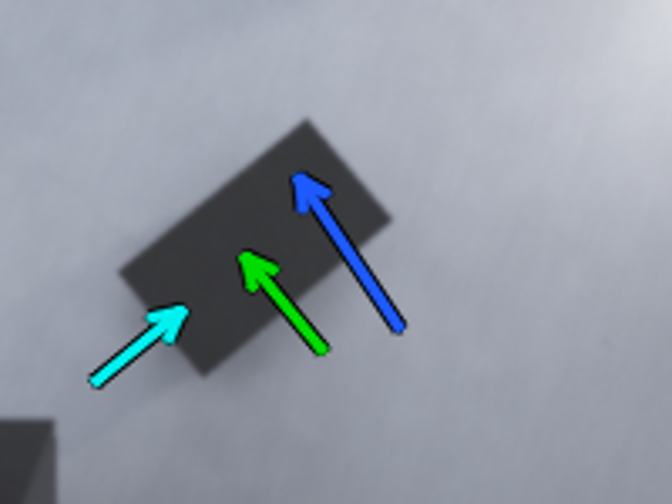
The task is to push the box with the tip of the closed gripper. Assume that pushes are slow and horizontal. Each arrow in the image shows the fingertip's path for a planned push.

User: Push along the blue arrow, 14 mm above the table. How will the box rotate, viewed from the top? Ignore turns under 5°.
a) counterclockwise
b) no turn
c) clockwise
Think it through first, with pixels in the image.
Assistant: The push goes from (398, 327) to (299, 178).
In the image, it goes mostly up.
The center of mass is at (249, 253). Projected to the push's height, it's at (247, 257).
The push's line passes right of the center of mass.
Pushing up, right of the center of mass, turns it counterclockwise.
Answer: a
